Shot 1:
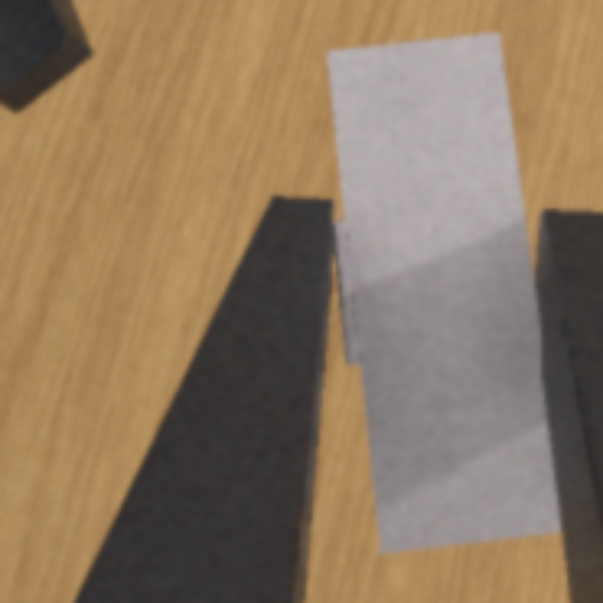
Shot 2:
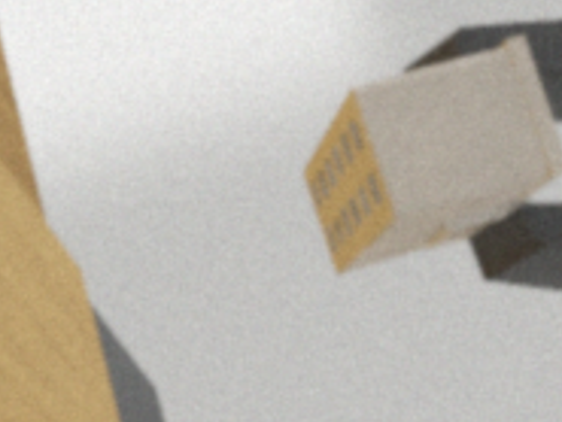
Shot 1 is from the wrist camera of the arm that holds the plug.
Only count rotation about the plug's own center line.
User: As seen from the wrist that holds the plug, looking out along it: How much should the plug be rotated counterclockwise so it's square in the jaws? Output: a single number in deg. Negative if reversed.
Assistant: -9
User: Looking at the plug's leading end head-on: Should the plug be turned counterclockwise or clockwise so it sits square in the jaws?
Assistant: counterclockwise
